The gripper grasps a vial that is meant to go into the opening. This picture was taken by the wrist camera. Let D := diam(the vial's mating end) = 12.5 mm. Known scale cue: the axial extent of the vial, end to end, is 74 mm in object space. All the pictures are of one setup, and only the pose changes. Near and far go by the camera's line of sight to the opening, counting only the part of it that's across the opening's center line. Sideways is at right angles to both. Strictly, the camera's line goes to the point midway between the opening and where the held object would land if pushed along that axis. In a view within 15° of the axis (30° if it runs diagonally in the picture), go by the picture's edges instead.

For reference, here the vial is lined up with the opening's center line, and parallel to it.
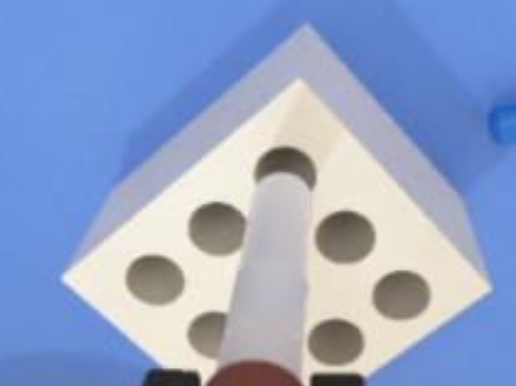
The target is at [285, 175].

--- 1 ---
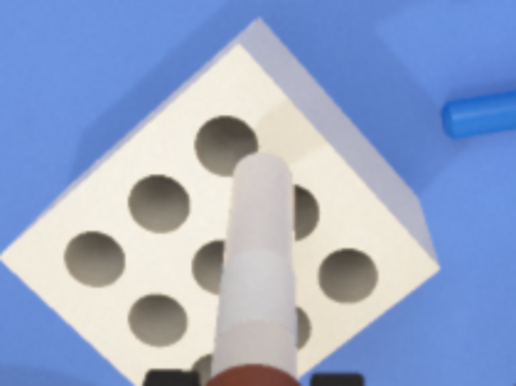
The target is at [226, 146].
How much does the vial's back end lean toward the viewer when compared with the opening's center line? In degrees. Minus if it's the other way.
-9.0
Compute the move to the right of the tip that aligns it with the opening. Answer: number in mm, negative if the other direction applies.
-9.5

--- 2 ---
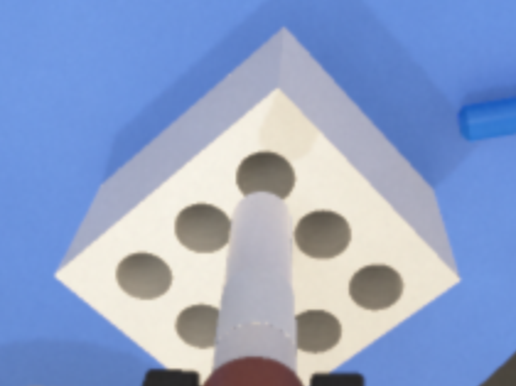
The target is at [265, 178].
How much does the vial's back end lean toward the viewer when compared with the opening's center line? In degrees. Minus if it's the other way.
+6.5
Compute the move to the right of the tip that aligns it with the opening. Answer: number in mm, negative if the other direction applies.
-0.1

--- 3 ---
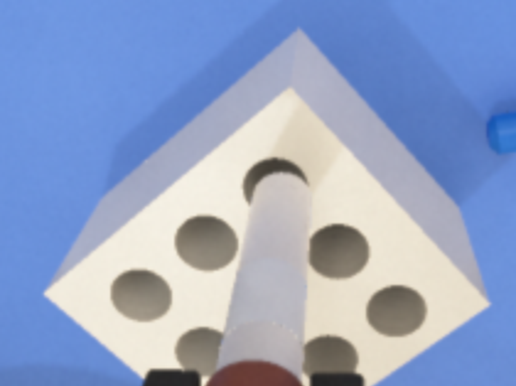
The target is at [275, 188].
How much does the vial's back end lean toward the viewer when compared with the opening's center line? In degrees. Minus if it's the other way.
0.0
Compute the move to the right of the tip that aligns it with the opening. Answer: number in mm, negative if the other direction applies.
-1.8

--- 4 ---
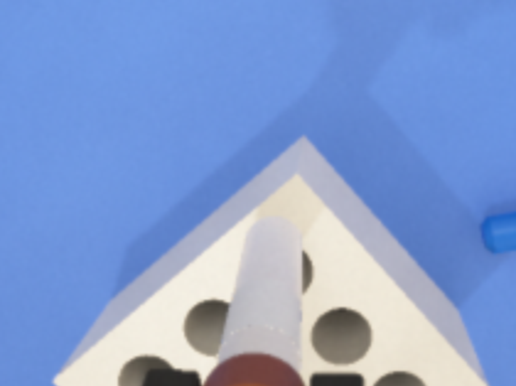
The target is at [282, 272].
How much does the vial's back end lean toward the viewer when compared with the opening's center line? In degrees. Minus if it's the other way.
-1.9
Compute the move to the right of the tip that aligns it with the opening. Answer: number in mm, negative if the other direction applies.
+3.0

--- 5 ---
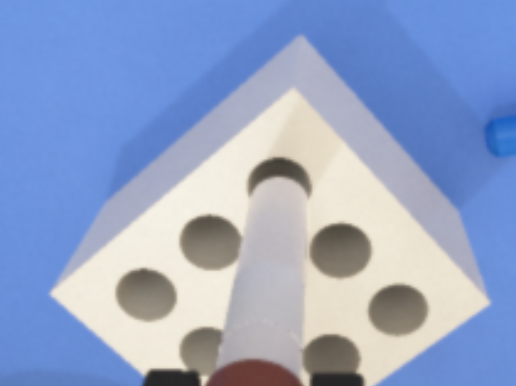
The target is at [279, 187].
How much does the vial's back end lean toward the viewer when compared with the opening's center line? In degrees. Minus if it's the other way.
-0.3
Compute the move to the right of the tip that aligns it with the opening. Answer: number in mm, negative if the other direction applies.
-0.5

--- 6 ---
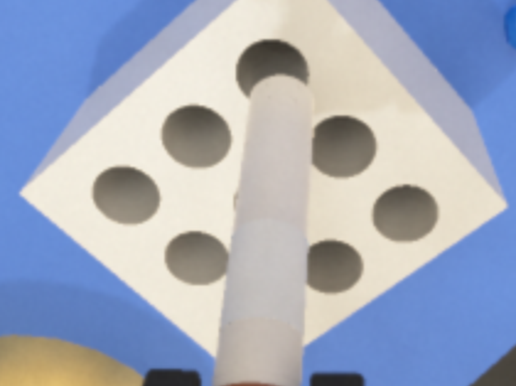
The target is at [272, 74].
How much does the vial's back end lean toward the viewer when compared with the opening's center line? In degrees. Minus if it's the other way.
-17.6
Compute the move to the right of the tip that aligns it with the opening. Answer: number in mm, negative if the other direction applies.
-2.7

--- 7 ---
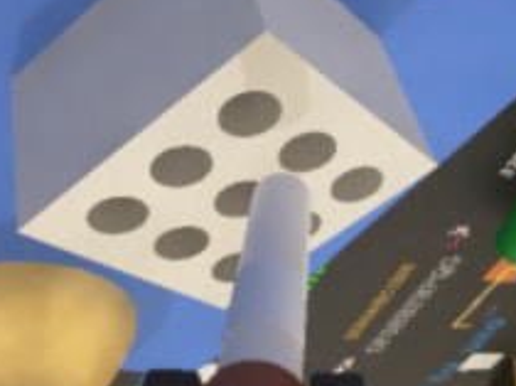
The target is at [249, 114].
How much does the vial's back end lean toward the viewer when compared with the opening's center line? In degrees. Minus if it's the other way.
+29.7
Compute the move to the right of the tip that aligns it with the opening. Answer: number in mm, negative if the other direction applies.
-1.7
